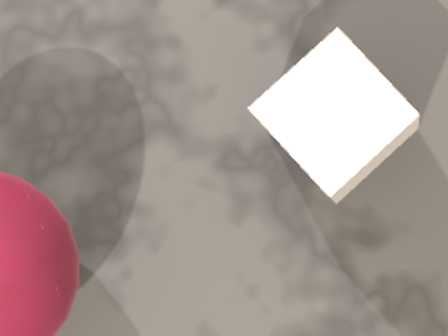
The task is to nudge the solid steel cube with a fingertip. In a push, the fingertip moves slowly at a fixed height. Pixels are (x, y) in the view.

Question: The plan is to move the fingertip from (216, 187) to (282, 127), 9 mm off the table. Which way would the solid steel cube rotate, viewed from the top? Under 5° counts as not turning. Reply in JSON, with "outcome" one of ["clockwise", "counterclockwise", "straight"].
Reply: {"outcome": "clockwise"}
